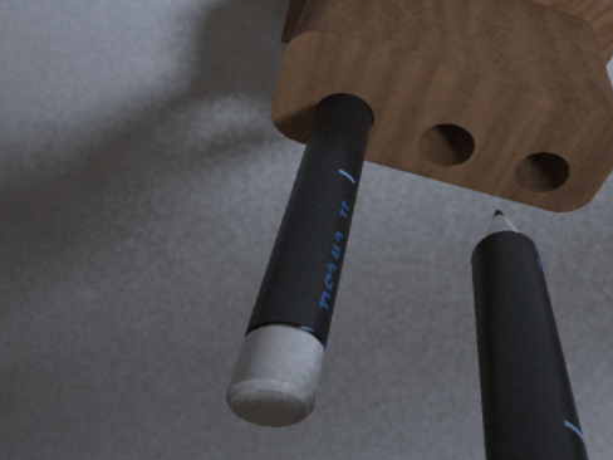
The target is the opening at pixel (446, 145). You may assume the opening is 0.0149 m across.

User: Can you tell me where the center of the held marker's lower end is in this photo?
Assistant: (498, 212)
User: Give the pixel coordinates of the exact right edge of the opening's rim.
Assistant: (475, 145)
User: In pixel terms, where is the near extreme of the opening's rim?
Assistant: (446, 123)
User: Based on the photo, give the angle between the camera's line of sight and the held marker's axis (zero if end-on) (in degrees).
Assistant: 32°
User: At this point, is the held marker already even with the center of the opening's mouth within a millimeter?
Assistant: no
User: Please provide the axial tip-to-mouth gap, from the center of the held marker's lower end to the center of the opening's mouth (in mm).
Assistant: 24 mm
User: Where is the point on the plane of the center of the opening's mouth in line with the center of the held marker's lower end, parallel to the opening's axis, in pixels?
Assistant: (494, 143)
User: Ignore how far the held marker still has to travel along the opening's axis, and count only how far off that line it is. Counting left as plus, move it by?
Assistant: 13 mm
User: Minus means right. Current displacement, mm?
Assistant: -13 mm
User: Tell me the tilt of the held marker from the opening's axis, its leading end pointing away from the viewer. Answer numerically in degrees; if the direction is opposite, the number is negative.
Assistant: 15
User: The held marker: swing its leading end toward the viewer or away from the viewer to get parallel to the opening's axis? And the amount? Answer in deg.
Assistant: toward, 15°
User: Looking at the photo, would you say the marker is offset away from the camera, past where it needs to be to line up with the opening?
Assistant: No
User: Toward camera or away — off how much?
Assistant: 1 mm toward the camera.
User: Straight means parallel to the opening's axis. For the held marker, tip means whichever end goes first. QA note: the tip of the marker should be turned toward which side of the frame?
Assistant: Right
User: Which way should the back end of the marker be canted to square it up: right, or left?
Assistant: It should be canted left.
